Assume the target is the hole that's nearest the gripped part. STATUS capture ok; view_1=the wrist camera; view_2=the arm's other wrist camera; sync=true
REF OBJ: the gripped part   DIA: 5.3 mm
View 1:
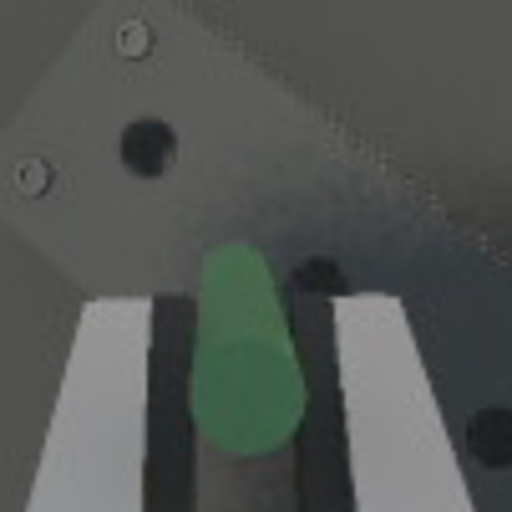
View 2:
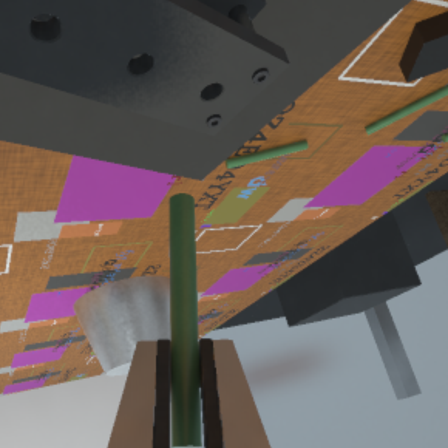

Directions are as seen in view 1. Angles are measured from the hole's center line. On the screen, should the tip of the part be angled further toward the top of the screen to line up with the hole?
No
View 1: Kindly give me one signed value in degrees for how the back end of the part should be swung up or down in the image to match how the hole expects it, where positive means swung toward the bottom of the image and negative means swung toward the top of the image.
-5.7°
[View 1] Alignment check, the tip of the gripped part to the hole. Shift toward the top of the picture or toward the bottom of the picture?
Down
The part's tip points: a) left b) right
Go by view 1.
a
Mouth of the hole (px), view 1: (317, 289)
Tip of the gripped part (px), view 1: (235, 278)
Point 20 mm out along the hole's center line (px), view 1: (271, 292)
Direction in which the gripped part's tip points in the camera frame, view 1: [-0.01, -0.09, 1.00]
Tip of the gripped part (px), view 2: (181, 200)
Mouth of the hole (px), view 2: (141, 65)
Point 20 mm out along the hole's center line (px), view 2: (165, 143)
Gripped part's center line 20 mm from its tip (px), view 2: (183, 289)
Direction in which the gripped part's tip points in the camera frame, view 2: [-0.02, -0.95, 0.32]
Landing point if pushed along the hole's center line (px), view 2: (141, 70)
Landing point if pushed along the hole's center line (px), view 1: (317, 275)
